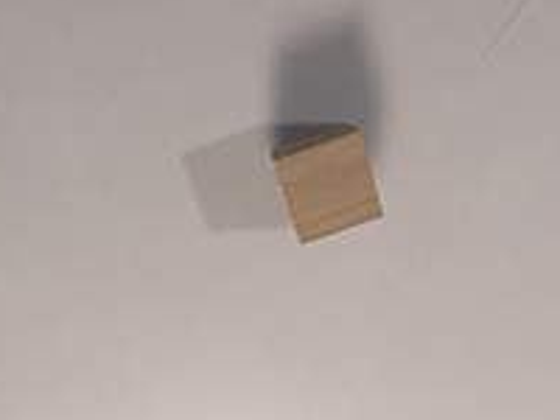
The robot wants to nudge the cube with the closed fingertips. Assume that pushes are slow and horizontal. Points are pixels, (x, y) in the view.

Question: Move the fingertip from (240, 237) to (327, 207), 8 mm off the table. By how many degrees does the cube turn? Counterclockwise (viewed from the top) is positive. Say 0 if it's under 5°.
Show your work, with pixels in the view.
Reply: In the view, it goes mostly right.
The center of mass is at (324, 182).
The push's line passes below the center of mass.
Pushing right, below the center of mass, turns it counterclockwise.
Answer: 53
